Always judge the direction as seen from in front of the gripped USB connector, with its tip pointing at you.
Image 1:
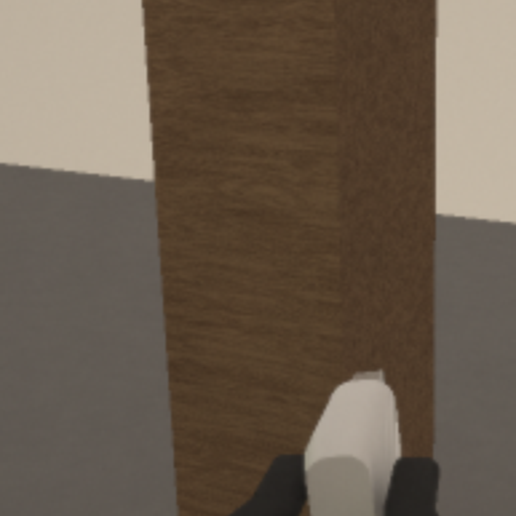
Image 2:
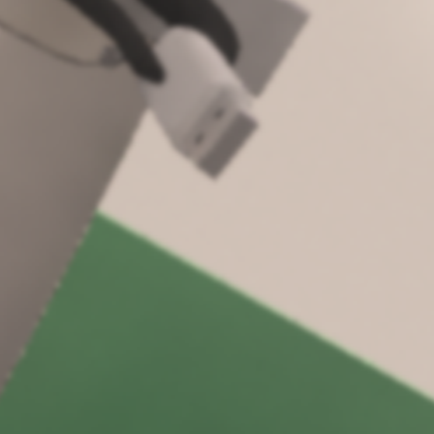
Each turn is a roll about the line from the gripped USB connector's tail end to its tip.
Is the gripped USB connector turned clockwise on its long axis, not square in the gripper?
Yes
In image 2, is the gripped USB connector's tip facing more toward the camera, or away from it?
Toward
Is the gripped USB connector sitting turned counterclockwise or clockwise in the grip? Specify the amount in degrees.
7 deg clockwise
